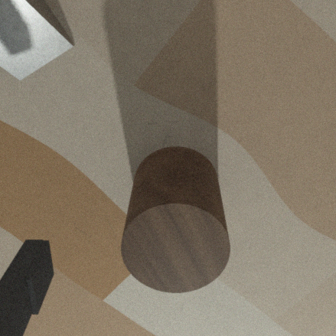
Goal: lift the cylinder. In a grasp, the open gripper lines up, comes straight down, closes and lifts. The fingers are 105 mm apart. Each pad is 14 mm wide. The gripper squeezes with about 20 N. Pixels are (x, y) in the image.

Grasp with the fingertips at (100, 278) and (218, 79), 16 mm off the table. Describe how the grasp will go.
It's held firmly, and lifts cleanly.
